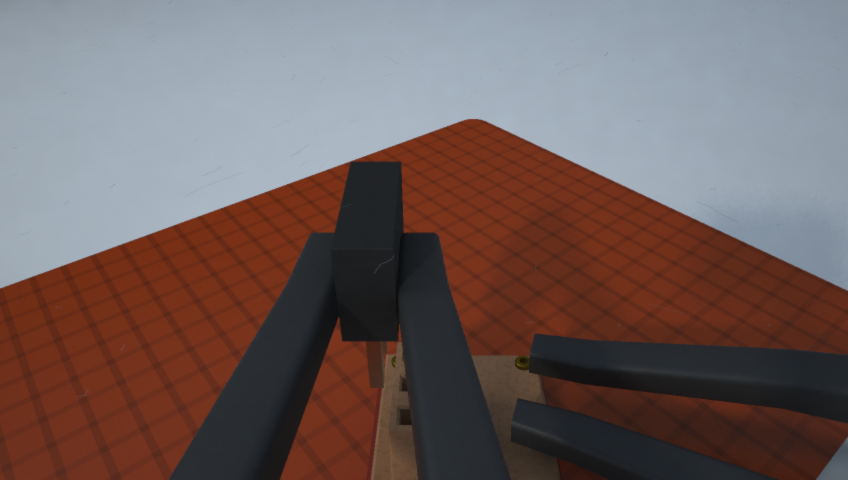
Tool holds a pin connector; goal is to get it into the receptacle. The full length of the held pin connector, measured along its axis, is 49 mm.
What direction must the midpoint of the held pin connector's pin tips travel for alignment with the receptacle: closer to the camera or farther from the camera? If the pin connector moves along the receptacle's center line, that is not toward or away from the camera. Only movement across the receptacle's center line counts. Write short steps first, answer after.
Leading end at [380, 348], receptacle at [411, 382]
Gap along the axis ≈ 10.5 mm
Pushed straight in, it lands at [382, 376]
Its miss has a component of 8.0 px farther from the camera
Scale that way ≈ 2.51 px/mm
Offset = 8.0 / 2.51 = 3.2 mm
Answer: closer

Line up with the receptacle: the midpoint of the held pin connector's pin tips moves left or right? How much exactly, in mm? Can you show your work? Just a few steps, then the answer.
Leading end at [380, 348], receptacle at [411, 382]
Gap along the axis ≈ 10.5 mm
Pushed straight in, it lands at [382, 376]
Its miss has a component of 29.0 px left
Scale that way ≈ 3.49 px/mm
Offset = 29.0 / 3.49 = 8.3 mm
Answer: right, 8.3 mm

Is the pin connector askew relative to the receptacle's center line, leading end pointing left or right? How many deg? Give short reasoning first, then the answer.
Leading end at [380, 348]
30 mm back along its center line: [374, 265]
If it were straight, that would be at [375, 258]
The difference has a component of 0.8 px left
At about 3.99 px/mm, that's 0.8 / 3.99 = 0.2 mm
Its rear end leans asin(0.2 / 30) = 0° that way
Answer: 0°

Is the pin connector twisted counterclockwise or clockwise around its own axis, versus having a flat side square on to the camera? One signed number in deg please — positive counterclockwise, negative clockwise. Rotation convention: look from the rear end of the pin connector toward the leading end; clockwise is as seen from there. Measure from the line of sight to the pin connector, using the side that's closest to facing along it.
-7

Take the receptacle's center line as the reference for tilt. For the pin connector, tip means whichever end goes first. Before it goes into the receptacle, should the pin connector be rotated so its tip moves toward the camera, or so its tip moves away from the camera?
It should be rotated so its tip moves toward the camera.

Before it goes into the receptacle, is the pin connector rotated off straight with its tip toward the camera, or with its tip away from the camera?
It's rotated with its tip away from the camera.
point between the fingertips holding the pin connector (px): [374, 250]
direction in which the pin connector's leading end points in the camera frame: [0.00, 0.81, 0.59]
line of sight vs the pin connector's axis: 43°
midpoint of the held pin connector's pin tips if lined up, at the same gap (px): [410, 354]
